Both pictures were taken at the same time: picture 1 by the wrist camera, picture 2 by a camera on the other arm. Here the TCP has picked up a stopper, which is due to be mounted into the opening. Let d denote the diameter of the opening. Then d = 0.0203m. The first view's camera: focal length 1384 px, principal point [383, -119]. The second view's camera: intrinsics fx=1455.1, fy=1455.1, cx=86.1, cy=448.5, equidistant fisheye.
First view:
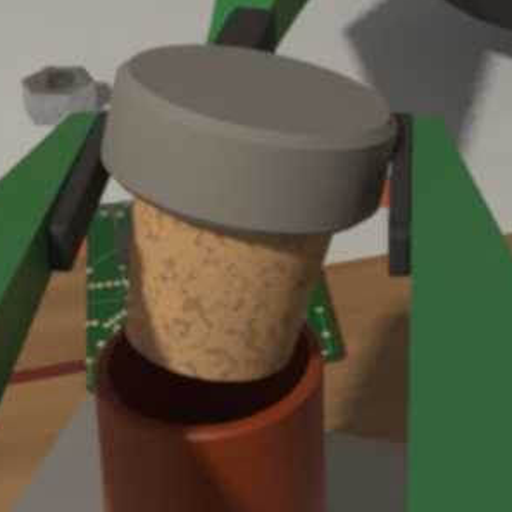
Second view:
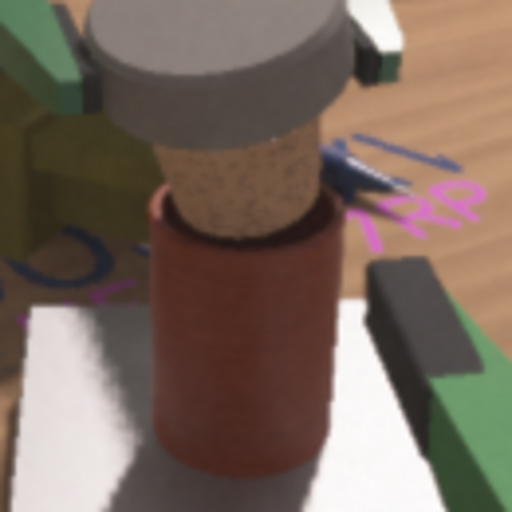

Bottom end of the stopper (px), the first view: [209, 336]
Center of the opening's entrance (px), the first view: [209, 357]
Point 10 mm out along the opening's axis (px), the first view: [205, 271]
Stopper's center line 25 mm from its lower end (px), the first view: [258, 98]
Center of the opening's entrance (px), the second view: [247, 206]
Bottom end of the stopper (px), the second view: [246, 187]
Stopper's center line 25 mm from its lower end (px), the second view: [214, 9]
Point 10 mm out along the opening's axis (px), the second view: [248, 128]
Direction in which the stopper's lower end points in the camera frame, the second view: [0.21, 0.62, 0.76]
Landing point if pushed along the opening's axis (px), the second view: [246, 206]
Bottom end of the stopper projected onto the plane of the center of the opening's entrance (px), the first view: [210, 357]

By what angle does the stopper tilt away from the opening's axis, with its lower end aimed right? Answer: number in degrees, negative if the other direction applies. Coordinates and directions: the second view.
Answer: 8.3

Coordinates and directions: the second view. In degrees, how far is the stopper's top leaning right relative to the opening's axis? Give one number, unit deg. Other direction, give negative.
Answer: -8.3

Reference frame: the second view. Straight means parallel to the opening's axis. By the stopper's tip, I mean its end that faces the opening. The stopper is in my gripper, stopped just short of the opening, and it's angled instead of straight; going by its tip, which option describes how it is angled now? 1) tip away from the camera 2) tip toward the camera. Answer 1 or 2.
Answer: 1

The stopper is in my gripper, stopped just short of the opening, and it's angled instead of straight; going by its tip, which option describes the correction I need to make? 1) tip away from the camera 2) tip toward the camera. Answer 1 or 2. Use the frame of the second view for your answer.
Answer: 2

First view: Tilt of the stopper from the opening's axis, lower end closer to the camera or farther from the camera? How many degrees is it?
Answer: Closer, 8.8°

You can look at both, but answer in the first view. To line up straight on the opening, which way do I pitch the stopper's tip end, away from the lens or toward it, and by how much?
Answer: Away from the lens, 8.8°
